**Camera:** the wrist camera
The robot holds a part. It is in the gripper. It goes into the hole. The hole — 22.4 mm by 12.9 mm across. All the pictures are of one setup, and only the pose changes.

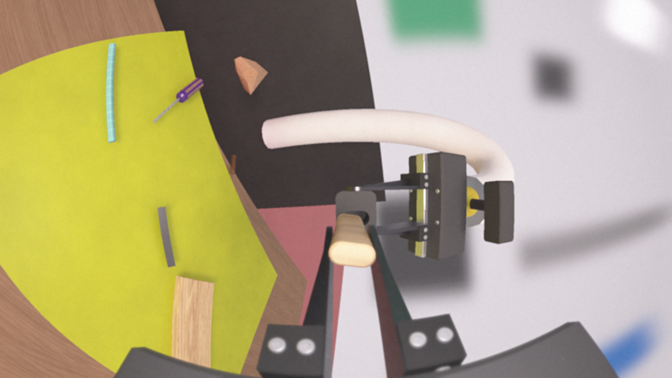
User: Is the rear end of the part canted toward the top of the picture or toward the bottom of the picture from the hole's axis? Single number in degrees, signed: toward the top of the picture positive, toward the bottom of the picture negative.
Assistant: -0.4

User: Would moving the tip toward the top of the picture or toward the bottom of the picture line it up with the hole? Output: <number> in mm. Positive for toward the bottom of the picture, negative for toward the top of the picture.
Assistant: -0.1

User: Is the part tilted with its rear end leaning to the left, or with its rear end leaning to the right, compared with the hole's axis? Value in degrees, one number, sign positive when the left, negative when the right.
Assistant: 1.1

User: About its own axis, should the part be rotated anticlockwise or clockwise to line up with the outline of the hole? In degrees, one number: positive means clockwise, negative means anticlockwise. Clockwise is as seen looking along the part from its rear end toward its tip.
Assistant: -8.8

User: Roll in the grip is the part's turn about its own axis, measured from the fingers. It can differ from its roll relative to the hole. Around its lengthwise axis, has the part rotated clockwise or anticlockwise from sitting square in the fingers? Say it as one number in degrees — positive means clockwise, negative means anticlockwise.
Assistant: 10.0
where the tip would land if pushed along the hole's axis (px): (348, 218)

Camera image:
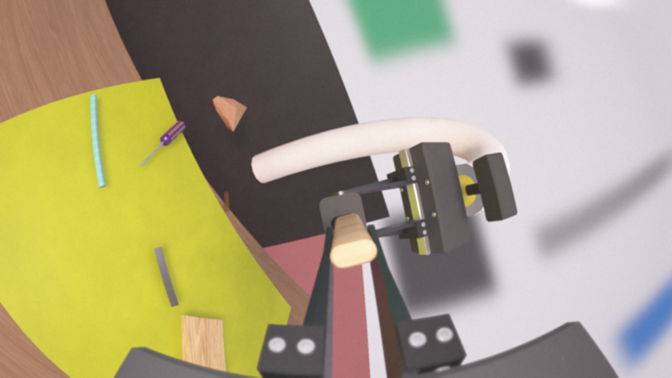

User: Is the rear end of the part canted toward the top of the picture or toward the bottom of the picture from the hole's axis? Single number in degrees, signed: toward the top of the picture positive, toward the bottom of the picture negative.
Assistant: -6.8

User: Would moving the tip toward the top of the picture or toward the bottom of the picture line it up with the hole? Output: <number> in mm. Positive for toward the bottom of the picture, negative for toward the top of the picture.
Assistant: 1.5

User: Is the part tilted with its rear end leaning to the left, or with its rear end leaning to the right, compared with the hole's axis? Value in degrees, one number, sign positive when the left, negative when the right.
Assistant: -1.5

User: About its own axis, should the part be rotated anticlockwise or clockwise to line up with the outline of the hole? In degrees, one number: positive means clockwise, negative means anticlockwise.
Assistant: 2.2

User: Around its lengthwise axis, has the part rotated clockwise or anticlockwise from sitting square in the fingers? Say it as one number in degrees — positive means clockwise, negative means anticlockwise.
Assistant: -11.8
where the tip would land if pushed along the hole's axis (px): (347, 221)

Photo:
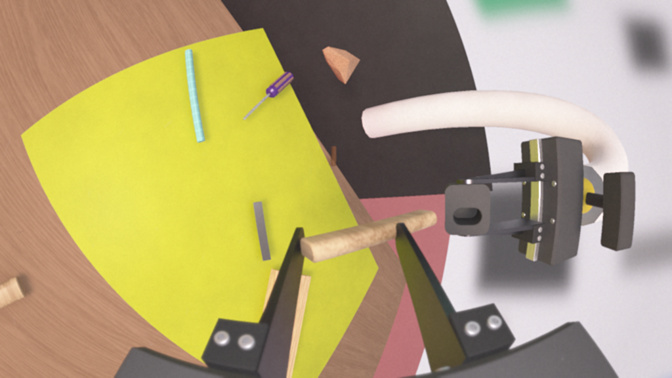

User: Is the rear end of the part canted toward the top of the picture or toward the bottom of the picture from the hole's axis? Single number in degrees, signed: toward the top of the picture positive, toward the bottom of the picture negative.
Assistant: -4.4

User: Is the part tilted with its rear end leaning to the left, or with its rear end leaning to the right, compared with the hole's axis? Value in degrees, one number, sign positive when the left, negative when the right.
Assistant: 33.5

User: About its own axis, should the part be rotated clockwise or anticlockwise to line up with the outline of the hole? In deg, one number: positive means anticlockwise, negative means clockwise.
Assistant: 0.0

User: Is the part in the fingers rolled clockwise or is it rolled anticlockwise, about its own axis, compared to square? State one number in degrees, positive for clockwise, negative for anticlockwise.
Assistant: -4.3
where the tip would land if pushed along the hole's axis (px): (427, 215)

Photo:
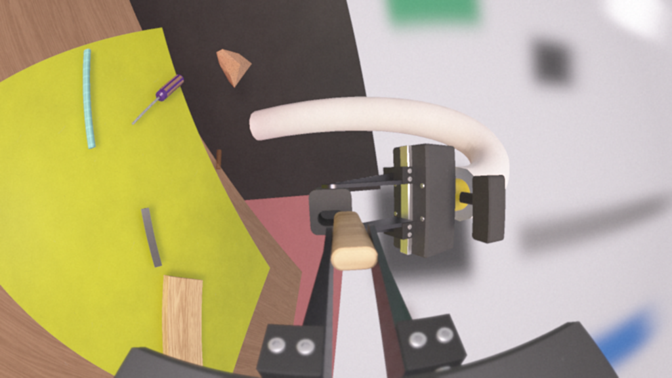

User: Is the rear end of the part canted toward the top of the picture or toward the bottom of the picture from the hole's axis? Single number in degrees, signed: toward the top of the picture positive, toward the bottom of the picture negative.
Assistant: 0.3

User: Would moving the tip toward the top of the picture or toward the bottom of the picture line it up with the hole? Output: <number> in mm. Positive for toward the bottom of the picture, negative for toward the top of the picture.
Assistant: 0.9

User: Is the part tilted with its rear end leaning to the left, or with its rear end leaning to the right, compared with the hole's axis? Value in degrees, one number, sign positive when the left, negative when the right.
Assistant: -0.7

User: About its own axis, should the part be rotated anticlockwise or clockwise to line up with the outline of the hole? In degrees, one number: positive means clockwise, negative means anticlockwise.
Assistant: 0.0

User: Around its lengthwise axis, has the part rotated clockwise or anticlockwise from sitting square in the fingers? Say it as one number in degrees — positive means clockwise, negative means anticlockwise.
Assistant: 0.0
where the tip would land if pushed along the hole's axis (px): (346, 217)
